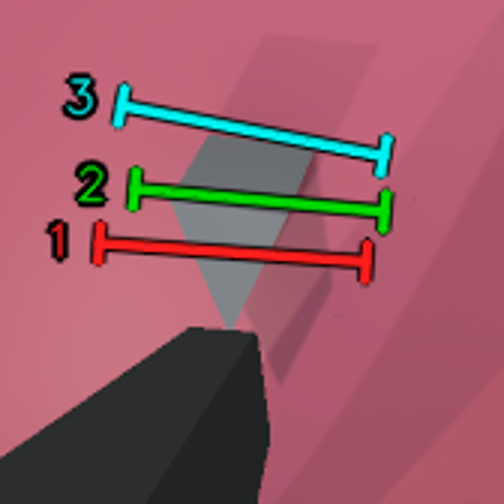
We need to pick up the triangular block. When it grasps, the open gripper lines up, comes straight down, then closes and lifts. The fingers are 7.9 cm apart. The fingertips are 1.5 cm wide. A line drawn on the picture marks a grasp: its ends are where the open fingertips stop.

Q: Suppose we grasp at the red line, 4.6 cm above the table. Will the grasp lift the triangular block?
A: No
